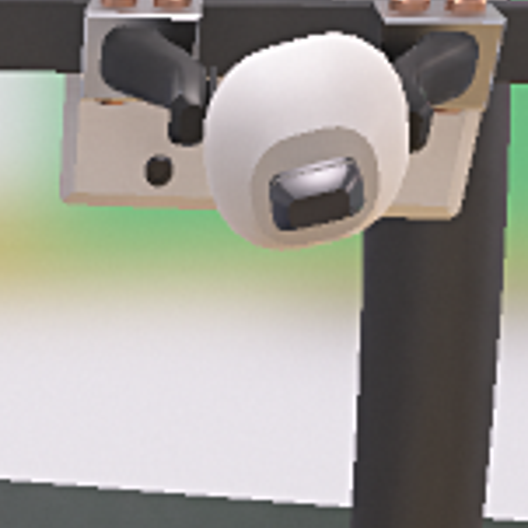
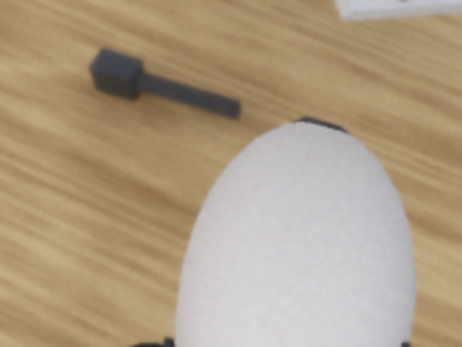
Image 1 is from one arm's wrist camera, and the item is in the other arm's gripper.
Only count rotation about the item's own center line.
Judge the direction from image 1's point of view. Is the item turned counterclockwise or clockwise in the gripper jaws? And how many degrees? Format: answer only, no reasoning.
counterclockwise, 16.1°
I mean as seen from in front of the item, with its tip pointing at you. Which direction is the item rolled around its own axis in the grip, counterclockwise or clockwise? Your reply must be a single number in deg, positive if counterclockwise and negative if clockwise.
16.1
